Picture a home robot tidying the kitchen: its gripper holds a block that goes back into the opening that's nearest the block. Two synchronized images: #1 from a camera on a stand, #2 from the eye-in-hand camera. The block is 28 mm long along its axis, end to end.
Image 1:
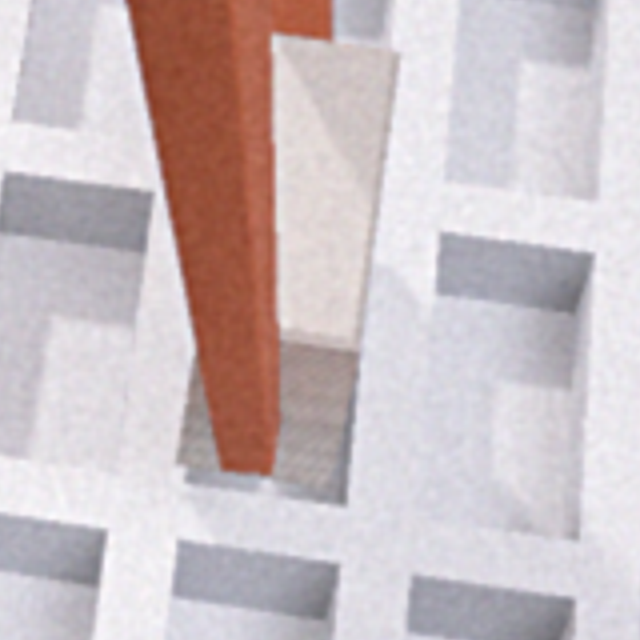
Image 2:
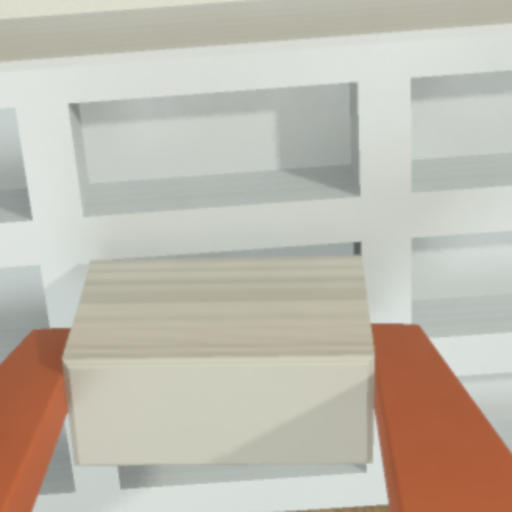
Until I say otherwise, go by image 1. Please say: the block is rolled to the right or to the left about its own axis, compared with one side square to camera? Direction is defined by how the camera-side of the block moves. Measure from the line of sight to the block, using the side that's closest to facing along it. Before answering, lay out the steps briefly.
Across its leading end, its midline runs from [206, 324] to [339, 344]
Square to the camera, that would run from [206, 322] to [338, 346]
So it's rolled about 2° to the right
Final answer: Right

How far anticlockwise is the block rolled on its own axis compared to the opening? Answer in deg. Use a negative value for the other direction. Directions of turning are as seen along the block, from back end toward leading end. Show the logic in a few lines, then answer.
Across its leading end, its midline runs from [206, 324] to [339, 344]
Matched to the opening, that would run from [206, 325] to [339, 342]
So it's rolled about 2° clockwise
Final answer: -2

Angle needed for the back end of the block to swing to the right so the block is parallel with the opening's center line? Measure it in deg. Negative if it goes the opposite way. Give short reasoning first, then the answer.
Leading end at [272, 334]
20 mm back along its center line: [294, 226]
If it were straight, that would be at [299, 217]
The difference has a component of 3.0 px to the left
At about 9.81 px/mm, that's 3.0 / 9.81 = 0.3 mm
Its back end leans asin(0.3 / 20) = 1° that way, so its leading end points to the right
Final answer: 1

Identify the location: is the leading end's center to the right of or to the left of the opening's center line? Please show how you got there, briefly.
Leading end at [272, 334], opening at [281, 349]
Gap along the axis ≈ 2.6 mm
Pushed straight in, it lands at [269, 348]
Its miss has a component of 11.9 px to the left
Scale that way ≈ 9.36 px/mm
Offset = 11.9 / 9.36 = 1.3 mm
Final answer: Left

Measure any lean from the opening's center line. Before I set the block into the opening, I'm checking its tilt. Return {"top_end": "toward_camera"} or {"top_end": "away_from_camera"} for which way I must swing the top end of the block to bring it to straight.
{"top_end": "away_from_camera"}

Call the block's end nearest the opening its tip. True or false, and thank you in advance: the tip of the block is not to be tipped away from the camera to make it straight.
True
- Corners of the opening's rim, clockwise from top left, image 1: [219, 199], [374, 221], [346, 507], [183, 483]
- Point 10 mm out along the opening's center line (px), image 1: [294, 293]
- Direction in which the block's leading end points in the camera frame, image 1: [0.05, 0.51, 0.86]
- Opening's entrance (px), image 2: [229, 302]
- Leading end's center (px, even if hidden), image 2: [228, 304]
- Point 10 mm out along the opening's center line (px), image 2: [230, 339]
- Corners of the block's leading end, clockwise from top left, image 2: [99, 262], [354, 258], [354, 345], [107, 348]
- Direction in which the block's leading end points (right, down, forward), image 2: [0.05, -0.44, 0.90]
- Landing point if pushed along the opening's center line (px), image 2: [227, 295]
